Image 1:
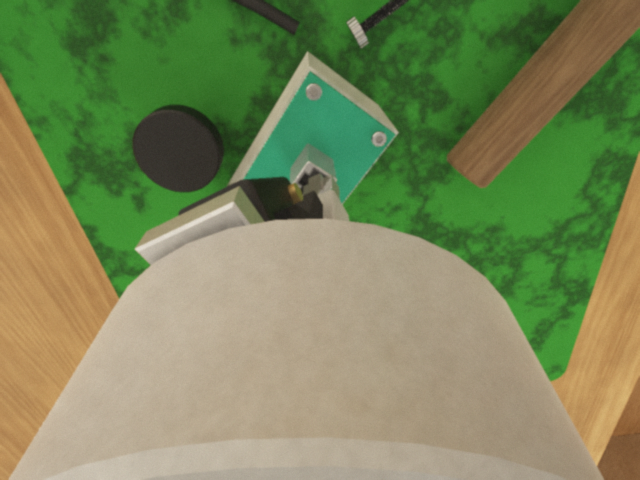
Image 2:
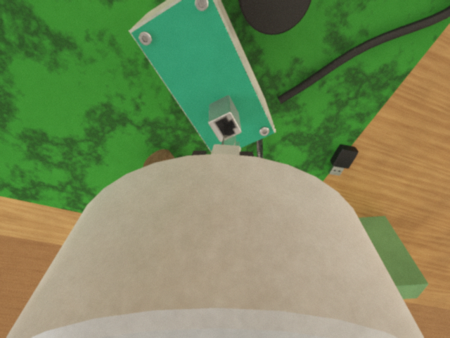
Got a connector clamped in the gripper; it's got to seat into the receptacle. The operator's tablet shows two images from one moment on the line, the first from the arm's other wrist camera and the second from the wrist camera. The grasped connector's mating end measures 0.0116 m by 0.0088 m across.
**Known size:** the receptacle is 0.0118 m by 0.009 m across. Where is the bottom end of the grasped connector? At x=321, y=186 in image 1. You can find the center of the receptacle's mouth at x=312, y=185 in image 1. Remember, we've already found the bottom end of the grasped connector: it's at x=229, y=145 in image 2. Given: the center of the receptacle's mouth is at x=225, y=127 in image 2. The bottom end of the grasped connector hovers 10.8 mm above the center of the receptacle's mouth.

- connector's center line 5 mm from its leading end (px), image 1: x=321, y=194
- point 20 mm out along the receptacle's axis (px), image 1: x=314, y=207
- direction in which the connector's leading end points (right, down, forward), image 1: [-0.01, -0.68, 0.73]
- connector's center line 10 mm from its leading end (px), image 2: x=227, y=153
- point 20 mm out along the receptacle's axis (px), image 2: x=226, y=147
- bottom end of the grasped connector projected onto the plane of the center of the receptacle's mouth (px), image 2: x=228, y=134
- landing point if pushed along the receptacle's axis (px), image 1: x=320, y=175
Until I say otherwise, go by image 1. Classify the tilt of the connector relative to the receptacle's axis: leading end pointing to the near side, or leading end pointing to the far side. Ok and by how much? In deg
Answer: 10 degrees to the near side
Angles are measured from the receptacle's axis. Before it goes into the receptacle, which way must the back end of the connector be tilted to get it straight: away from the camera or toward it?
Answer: The back end must be tilted 10° toward the camera.
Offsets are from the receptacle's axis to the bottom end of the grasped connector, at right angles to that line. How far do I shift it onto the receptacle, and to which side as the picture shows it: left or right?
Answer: 3.2 mm to the left
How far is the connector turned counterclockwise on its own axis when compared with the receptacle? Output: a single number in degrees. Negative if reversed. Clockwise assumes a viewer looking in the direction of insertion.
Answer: -28
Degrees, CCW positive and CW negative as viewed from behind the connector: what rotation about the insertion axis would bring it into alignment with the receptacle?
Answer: 28°
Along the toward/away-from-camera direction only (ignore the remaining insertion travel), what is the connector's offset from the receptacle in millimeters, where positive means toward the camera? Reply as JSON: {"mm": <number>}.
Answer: {"mm": 3.8}
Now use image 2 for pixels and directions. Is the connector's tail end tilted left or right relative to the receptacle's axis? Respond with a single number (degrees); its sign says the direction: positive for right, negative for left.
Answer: -8
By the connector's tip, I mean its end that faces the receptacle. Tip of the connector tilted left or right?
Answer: Right
